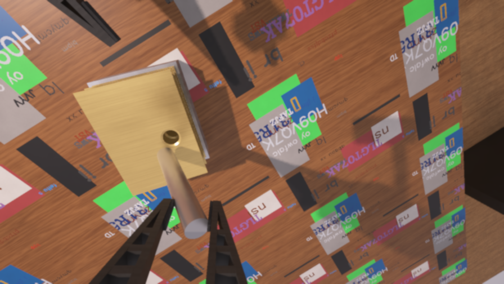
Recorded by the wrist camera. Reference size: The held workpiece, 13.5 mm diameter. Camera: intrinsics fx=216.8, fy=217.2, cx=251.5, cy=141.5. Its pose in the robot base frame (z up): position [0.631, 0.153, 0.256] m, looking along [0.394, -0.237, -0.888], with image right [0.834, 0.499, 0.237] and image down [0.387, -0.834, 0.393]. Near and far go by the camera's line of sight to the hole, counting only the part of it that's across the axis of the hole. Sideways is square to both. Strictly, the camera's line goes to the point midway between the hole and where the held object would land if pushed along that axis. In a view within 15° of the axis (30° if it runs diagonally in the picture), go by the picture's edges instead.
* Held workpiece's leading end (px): (165, 154)
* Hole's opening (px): (170, 137)
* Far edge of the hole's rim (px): (169, 144)
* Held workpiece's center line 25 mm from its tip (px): (171, 169)
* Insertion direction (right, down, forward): [-0.24, -0.39, 0.89]
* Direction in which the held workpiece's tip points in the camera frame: [-0.50, -0.40, 0.77]
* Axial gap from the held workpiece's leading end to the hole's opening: 13.3 mm
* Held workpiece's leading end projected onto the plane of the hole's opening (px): (167, 148)
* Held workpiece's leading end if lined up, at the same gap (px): (169, 143)

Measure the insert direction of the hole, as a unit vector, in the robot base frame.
[0.00, 0.00, -1.00]

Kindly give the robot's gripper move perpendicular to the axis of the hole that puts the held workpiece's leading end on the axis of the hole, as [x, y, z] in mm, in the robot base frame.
[-1.1, 10.6, 0.0]

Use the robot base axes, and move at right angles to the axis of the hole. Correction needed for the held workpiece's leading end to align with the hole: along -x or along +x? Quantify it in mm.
1.1 mm -x

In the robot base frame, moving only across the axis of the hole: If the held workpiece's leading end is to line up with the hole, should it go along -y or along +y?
+y

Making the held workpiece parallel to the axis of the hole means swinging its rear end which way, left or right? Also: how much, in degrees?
16° left

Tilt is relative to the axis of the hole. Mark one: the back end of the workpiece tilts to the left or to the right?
right

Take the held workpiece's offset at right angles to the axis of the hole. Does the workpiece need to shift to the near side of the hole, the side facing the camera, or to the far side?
near
